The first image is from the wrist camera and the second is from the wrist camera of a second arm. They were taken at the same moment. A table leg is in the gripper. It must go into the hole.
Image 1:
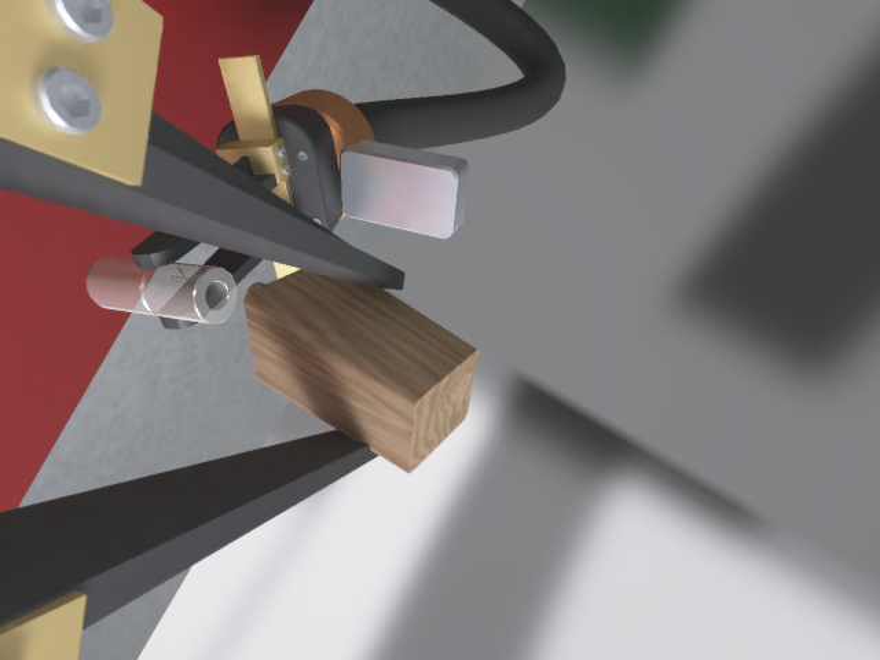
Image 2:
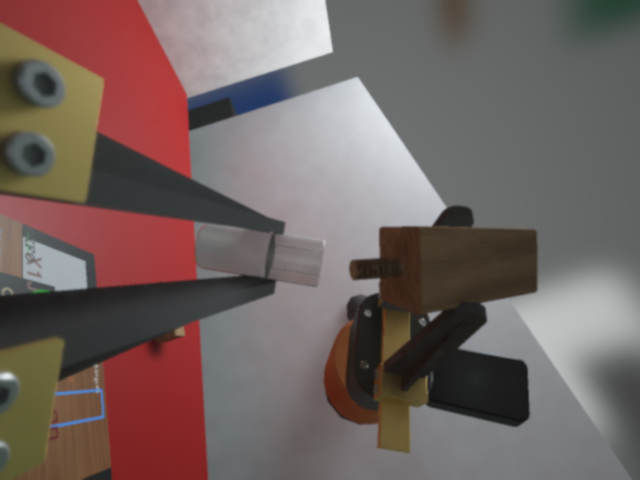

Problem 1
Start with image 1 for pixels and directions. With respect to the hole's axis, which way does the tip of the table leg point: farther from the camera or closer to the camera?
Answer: Farther

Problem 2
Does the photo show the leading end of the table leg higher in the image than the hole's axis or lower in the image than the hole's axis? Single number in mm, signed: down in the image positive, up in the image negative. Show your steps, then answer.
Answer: Tip at (255, 293), hole at (217, 295)
Gap along the axis ≈ 11.7 mm
Pushed straight in, it lands at (225, 289)
Its miss has a component of 6.9 px up in the image
Scale that way ≈ 3.2 px/mm
Offset = 6.9 / 3.2 = 2.2 mm
Final answer: -2.2

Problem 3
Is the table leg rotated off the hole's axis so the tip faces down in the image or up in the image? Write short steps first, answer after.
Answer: Tip at (255, 293)
50 mm back along its center line: (375, 368)
If it were straight, that would be at (404, 310)
The difference has a component of 59.5 px down in the image
At about 3.7 px/mm, that's 59.5 / 3.7 = 16.1 mm
Its back end leans asin(16.1 / 50) = 19° that way, so its tip points up in the image
Final answer: Up

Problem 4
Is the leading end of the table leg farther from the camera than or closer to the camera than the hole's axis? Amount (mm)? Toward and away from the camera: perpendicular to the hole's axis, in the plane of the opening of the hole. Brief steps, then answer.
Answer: Image 1: tip at (255, 293), hole at (217, 295)
Image 2: tip at (352, 270), hole at (321, 263)
Let g be the gap along the axis, d the offset away from image 1's camera, and s the offset downward in image 1
s ≈ -2.2 mm
In image 1 it looks 10.6 mm out along the axis: 0.73 g + 0.68 d + 0.01 s = 10.6
In image 2 it looks 11.7 mm out along the axis: 1.0 g + 0.01 d = 11.7
Solving: g = 11.7 mm, d = 3.1 mm
Final answer: Farther, 3.1 mm
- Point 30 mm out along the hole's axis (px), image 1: (299, 305)
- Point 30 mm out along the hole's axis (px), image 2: (400, 276)
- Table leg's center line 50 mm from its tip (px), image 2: (466, 262)
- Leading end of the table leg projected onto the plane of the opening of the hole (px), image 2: (321, 265)

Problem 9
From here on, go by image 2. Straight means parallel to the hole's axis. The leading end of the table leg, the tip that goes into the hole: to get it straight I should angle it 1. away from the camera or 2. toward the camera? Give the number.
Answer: 1
